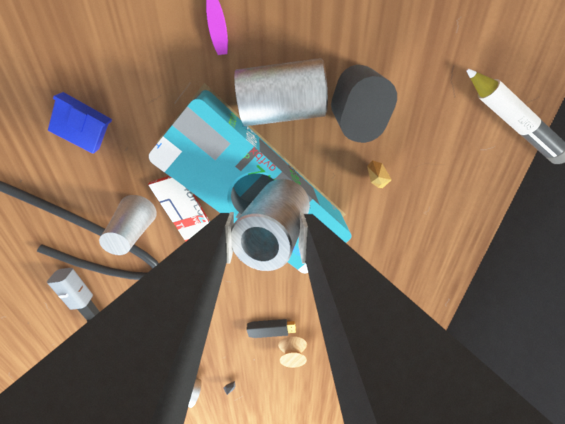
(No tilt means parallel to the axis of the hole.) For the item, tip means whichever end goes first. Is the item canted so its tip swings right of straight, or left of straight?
Right
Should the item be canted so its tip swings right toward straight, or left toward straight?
Left
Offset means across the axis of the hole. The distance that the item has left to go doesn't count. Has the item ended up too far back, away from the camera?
No
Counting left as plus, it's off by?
-16 mm
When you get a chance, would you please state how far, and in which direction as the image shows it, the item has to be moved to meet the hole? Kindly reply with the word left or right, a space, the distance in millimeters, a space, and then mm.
left 16 mm
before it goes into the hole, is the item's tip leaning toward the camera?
no
